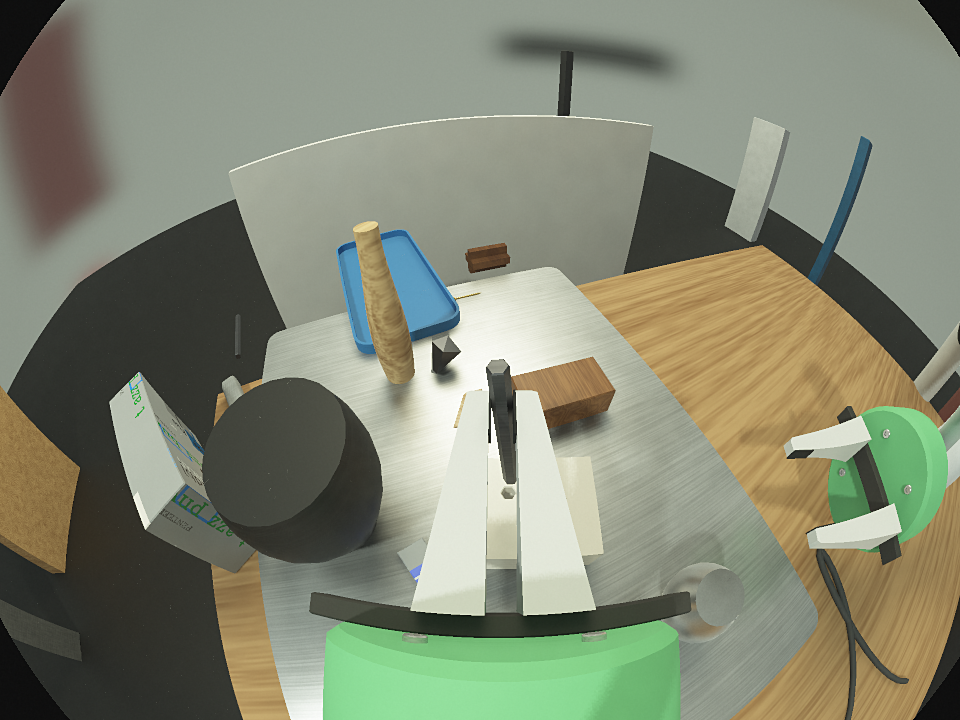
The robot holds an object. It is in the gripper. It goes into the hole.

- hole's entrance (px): (508, 492)
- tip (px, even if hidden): (510, 478)
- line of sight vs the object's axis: 24°
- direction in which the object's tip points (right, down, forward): [0.09, 0.69, 0.71]
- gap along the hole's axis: 21.3 mm
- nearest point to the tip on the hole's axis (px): (510, 475)
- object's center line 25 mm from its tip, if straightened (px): (513, 452)
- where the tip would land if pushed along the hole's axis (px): (508, 495)
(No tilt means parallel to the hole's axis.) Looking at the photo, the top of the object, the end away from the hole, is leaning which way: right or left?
left
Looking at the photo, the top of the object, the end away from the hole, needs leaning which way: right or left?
right
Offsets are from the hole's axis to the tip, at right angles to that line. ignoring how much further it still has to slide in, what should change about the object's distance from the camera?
make it farther
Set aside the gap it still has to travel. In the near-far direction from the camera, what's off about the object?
It's too near the camera.
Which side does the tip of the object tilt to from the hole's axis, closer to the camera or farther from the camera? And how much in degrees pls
1° farther
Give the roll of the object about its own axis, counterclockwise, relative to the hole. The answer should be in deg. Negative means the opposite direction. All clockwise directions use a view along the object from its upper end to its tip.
0
